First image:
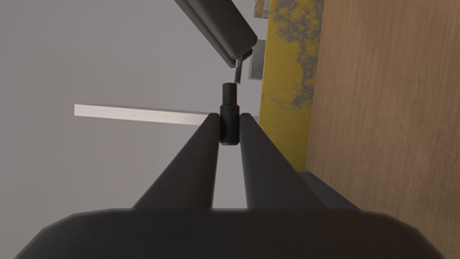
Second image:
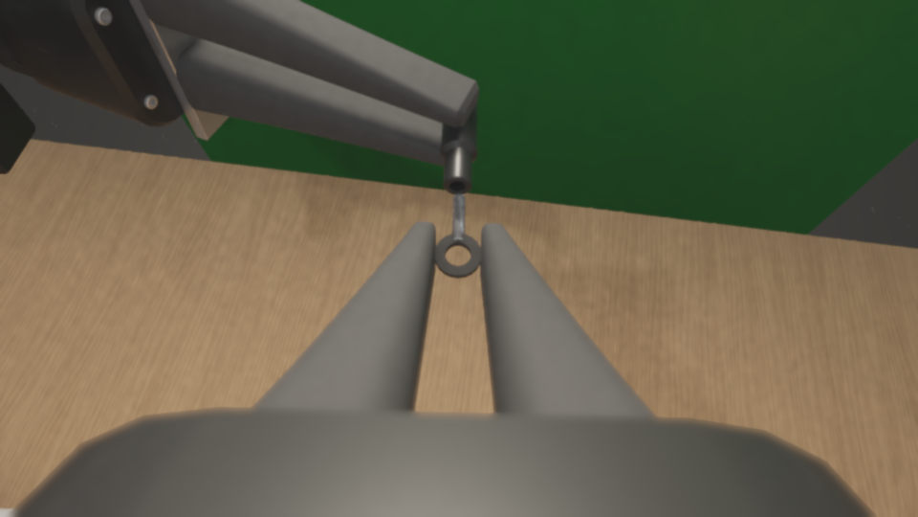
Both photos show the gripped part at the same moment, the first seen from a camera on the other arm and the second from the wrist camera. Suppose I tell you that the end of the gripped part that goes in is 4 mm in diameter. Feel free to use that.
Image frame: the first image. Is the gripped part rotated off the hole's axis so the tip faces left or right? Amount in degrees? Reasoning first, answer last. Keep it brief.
Tip at (237, 83)
10 mm back along its center line: (239, 66)
If it were straight, that would be at (237, 66)
The difference has a component of 1.8 px right
At about 1.7 px/mm, that's 1.8 / 1.7 = 1.1 mm
Its tail end leans asin(1.1 / 10) = 6° that way, so its tip points left
Final answer: 6° left
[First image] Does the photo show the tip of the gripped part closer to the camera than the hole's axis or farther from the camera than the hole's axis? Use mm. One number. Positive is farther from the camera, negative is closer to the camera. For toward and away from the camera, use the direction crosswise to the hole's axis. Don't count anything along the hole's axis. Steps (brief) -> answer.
The first image: tip at (237, 83), hole at (229, 83)
The second image: tip at (459, 197), hole at (457, 186)
Let g be the gap along the axis, d the offset away from the first image's camera, and s the offset to the right in the first image
s ≈ 4.4 mm
In the first image it looks 0.2 mm out along the axis: 0.98 g - 0.18 d = 0.2
In the second image it looks 0.7 mm across the axis (right is positive): 1.0 d - 0.04 s = 0.7
Solving: g = 0.4 mm, d = 0.9 mm
Final answer: 0.9
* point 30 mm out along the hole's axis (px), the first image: (229, 32)
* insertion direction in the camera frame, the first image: [0.00, 1.00, -0.01]
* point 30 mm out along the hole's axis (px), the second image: (453, 272)
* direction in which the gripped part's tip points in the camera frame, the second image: [0.02, -0.90, 0.43]
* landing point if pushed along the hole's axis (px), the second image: (459, 196)
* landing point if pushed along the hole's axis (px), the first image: (237, 84)
